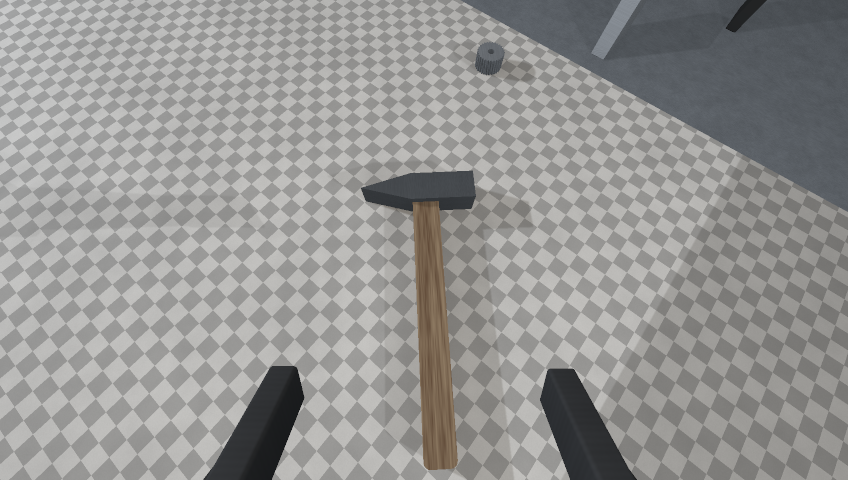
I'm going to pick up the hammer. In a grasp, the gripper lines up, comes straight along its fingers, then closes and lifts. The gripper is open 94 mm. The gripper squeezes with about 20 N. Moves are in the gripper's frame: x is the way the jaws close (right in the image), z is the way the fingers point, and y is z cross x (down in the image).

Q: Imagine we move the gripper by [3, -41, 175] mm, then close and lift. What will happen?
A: The fingers miss it, and close on air.

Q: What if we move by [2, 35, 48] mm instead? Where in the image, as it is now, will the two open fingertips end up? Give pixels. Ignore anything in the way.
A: [346, 355] and [507, 356]

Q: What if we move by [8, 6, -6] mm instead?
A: [318, 407] and [565, 409]

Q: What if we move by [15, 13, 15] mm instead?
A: [351, 375] and [558, 376]
